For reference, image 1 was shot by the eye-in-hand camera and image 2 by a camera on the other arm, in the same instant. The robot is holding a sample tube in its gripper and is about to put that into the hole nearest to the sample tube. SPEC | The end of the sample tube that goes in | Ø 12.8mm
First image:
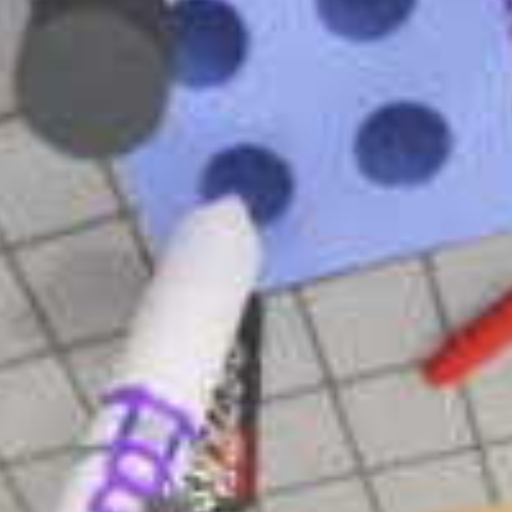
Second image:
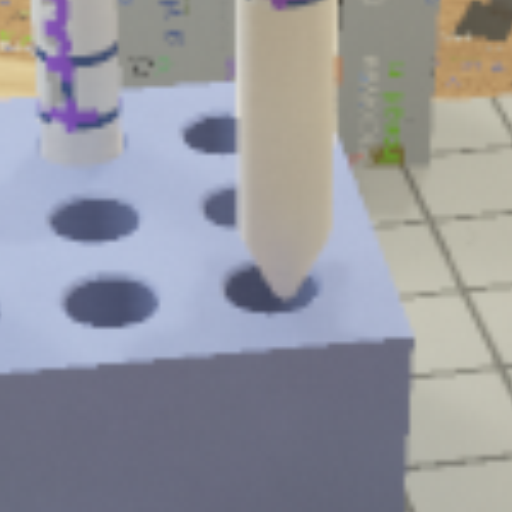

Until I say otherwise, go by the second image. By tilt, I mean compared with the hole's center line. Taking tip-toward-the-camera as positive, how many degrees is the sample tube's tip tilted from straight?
-10 degrees

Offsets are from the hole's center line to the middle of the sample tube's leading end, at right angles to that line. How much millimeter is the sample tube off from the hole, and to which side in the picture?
2.0 mm to the right

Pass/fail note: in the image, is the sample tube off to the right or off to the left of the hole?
Off to the right

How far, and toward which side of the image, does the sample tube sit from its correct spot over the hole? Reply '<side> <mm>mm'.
right 2.0mm

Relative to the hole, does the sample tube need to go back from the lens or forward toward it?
Back from the lens, 2.1 mm.
